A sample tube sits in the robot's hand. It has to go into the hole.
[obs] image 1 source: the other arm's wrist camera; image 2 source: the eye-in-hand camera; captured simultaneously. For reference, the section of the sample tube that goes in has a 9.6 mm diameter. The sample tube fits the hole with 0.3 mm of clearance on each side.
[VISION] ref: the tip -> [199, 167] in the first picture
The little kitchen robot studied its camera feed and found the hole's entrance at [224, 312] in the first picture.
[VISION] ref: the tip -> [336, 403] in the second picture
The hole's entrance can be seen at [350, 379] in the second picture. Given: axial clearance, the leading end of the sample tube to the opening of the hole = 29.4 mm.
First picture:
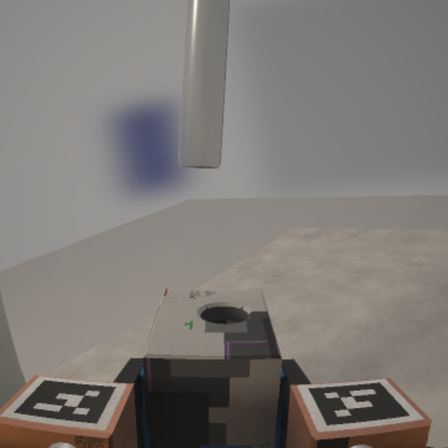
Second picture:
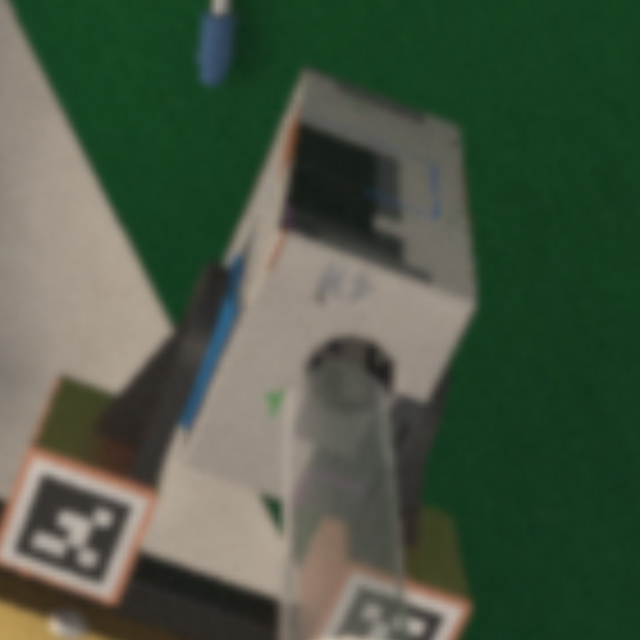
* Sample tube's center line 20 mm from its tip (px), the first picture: [204, 78]
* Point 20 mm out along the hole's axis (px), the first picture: [226, 219]
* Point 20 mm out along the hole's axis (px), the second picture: [345, 473]
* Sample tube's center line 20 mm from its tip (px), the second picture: [340, 523]
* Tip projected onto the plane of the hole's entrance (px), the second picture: [346, 269]
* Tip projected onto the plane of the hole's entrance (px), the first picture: [199, 291]
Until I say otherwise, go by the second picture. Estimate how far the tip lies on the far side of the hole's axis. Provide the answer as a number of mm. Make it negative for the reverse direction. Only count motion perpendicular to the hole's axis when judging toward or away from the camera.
-13.8
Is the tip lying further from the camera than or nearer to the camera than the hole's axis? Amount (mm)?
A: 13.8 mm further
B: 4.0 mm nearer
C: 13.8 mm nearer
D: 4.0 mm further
C
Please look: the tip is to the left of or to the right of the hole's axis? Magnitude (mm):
Left, 1.3 mm
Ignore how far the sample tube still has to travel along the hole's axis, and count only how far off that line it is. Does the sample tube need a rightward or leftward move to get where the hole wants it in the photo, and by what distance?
Rightward, 1.3 mm
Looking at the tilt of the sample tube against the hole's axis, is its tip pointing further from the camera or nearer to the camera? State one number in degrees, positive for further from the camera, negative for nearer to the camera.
0
